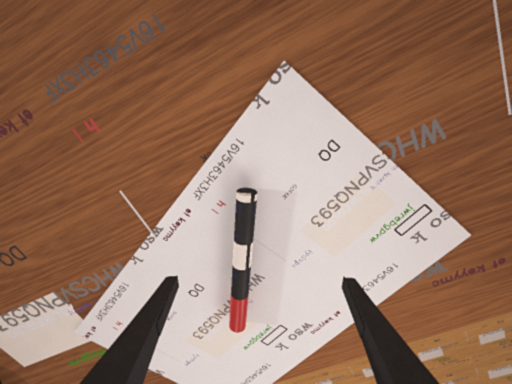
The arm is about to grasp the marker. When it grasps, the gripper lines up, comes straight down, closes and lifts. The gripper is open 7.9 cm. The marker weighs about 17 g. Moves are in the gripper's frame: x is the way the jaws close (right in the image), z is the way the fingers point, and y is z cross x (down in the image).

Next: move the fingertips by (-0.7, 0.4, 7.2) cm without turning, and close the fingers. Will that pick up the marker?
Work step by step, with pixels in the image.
Open fingertips: (196, 215) and (304, 216)
Their height above the table: 2.1 cm
Way in: clear.
Between the pads: nothing. They close 0.5 cm short of it.
Answer: No
